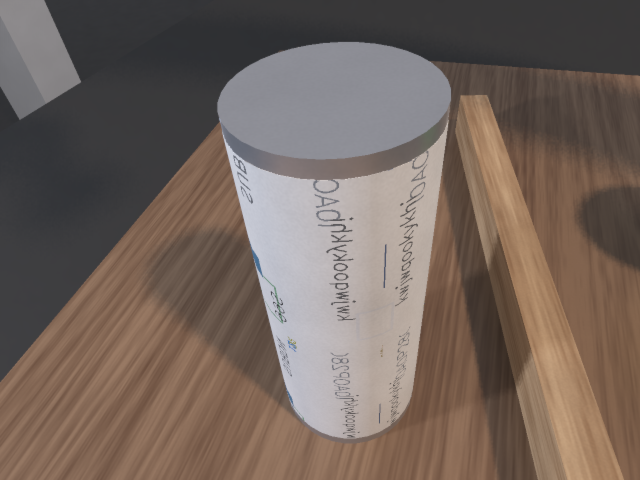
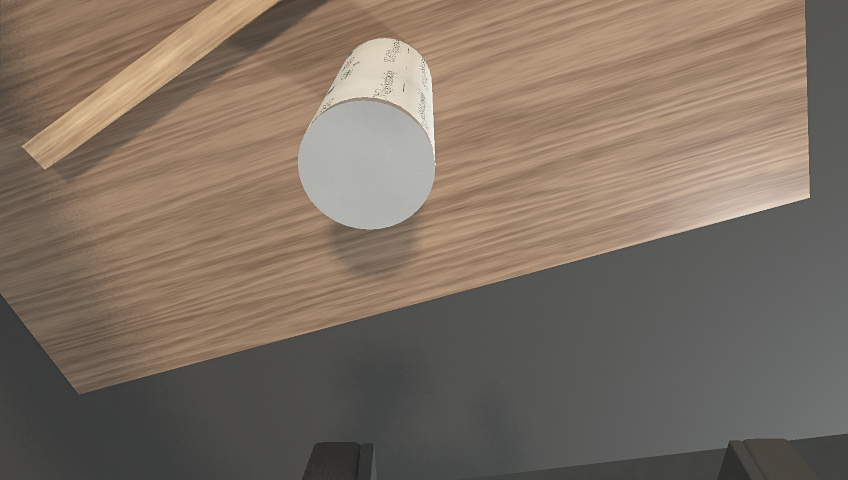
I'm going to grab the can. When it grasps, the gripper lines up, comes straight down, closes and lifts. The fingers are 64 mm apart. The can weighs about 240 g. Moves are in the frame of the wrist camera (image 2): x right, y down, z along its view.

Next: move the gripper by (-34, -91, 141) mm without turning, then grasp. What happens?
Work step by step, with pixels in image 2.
Open fingertips: (321, 131) and (472, 130)
Their height above the table: 106 mm
Way in: a finger hits the can at (307, 130).
Answer: A finger hits the can on the way in.
